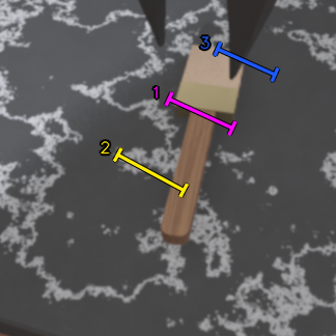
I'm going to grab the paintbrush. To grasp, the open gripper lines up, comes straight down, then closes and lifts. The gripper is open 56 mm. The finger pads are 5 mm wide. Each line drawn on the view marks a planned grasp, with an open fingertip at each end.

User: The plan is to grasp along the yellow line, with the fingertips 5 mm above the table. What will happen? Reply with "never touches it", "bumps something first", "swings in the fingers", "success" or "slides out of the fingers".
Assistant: bumps something first
